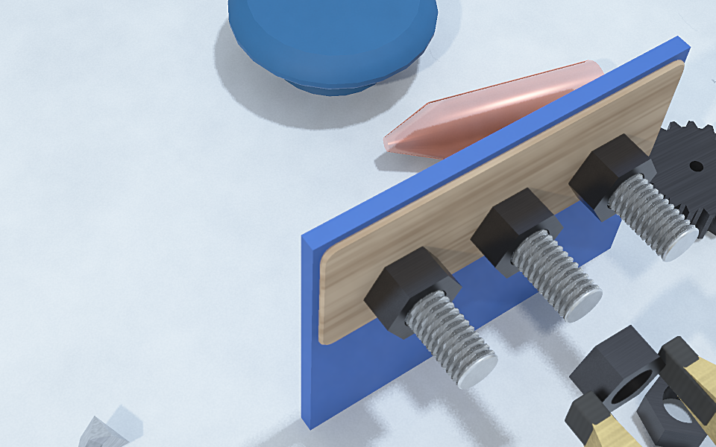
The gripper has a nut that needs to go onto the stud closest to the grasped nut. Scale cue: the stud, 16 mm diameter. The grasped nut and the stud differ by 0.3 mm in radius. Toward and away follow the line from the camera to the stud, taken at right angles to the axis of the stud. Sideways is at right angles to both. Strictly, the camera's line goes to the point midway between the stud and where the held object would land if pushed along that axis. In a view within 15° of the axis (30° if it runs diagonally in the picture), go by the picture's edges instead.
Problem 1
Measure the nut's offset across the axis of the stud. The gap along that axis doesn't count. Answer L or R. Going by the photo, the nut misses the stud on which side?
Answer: L
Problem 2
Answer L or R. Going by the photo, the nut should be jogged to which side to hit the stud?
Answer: R
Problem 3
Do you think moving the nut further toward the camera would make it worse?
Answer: No
